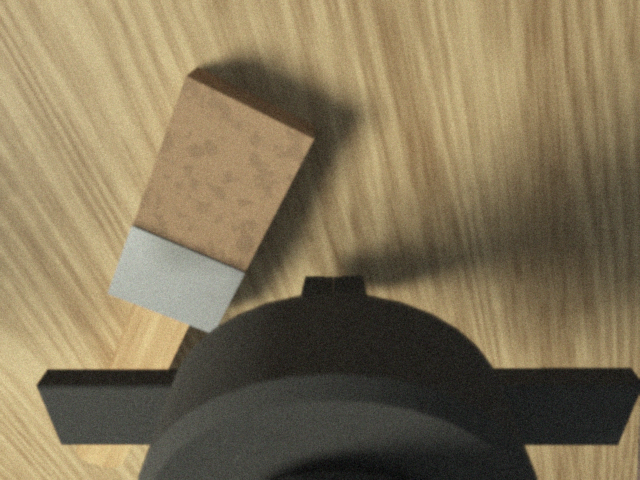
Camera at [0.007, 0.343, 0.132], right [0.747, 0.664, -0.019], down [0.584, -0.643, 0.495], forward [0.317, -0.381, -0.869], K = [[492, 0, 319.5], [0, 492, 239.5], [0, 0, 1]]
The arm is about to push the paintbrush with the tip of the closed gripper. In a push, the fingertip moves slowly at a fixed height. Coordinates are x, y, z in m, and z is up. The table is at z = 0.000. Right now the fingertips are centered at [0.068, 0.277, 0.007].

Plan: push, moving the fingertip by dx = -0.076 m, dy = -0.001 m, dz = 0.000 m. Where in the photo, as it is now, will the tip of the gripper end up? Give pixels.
[117, 135]

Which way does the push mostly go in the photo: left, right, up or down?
left

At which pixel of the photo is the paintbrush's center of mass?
[170, 294]

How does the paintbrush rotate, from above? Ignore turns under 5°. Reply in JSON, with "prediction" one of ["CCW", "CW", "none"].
{"prediction": "CCW"}

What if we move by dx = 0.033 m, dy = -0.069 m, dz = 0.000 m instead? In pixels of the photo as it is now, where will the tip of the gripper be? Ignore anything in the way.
[277, 447]

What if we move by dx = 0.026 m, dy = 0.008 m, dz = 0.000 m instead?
[409, 322]

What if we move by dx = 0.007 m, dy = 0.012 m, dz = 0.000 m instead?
[376, 282]

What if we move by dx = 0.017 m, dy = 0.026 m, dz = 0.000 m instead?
[432, 271]

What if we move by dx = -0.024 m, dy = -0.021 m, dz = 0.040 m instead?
[204, 386]

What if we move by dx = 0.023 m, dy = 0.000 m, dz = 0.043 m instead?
[401, 442]
